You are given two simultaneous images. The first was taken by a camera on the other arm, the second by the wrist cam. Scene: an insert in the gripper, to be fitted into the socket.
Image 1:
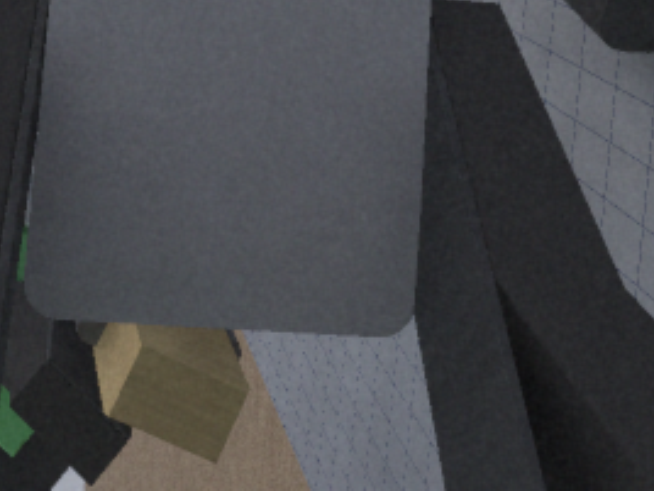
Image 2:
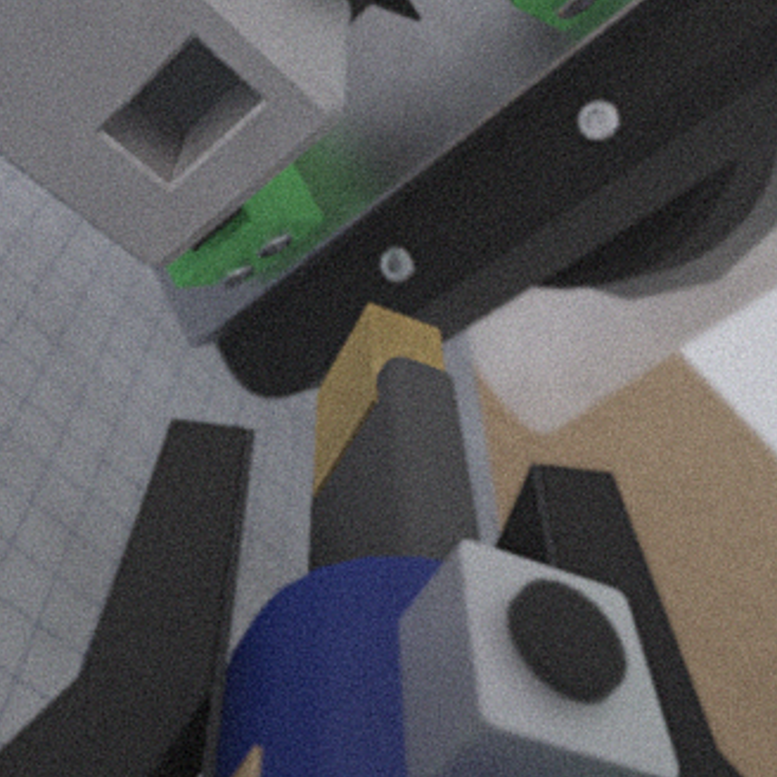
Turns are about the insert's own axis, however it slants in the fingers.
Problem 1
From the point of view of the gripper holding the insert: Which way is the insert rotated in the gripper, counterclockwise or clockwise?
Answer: clockwise
